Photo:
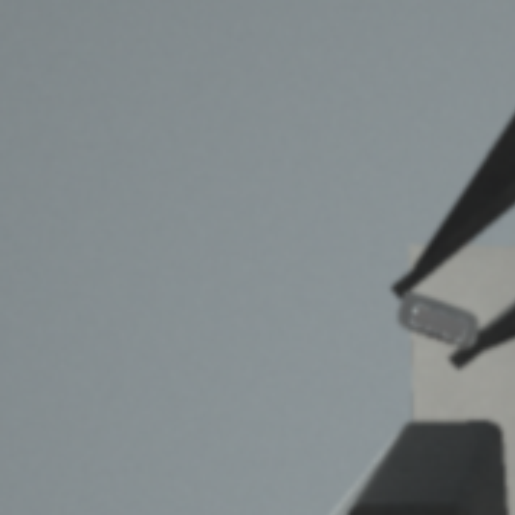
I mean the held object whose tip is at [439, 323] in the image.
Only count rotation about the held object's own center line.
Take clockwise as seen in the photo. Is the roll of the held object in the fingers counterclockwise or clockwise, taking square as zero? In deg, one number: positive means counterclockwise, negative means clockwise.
32
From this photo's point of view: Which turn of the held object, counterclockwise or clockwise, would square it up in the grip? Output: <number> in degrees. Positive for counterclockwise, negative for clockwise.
-32
